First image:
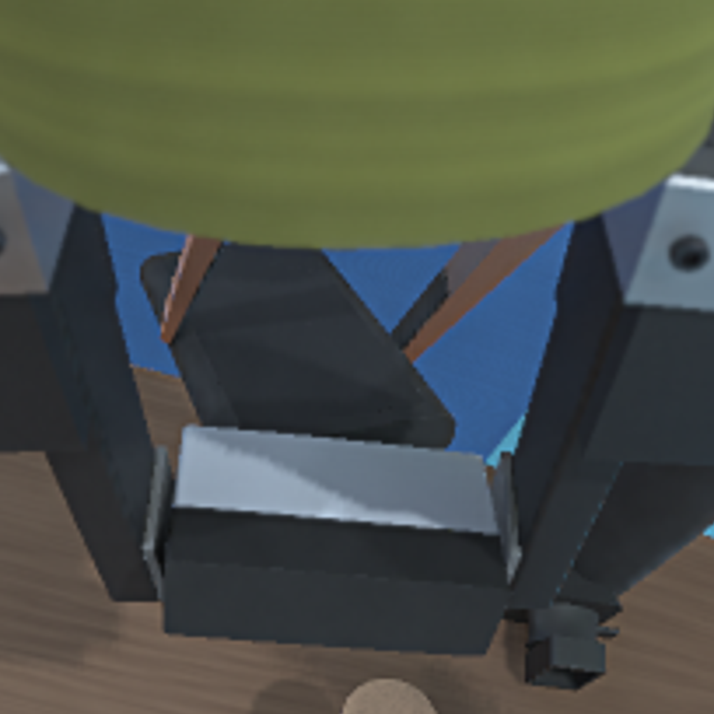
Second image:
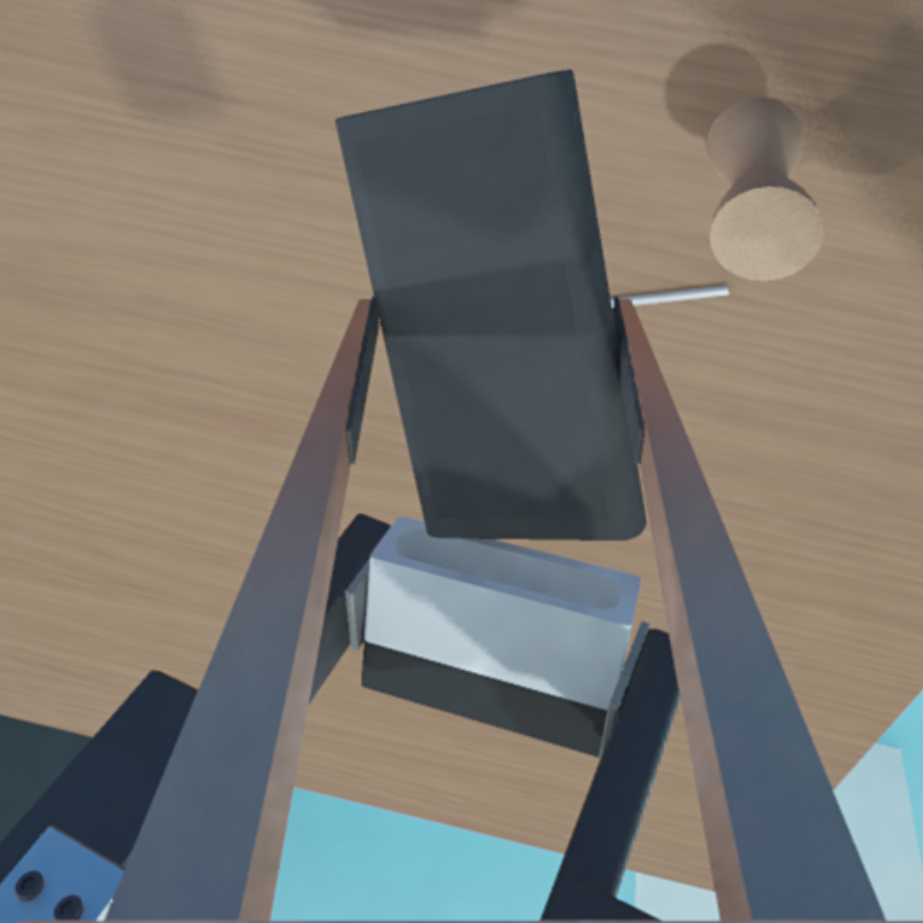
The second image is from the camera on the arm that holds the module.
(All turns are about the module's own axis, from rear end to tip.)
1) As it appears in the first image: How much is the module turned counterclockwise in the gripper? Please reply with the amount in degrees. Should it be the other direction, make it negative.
23
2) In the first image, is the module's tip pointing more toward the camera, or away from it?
Toward
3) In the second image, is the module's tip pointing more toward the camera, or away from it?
Away
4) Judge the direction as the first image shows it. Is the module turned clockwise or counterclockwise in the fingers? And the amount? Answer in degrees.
Counterclockwise, 23°
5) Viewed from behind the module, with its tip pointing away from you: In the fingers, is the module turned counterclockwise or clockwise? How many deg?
Clockwise, 23°
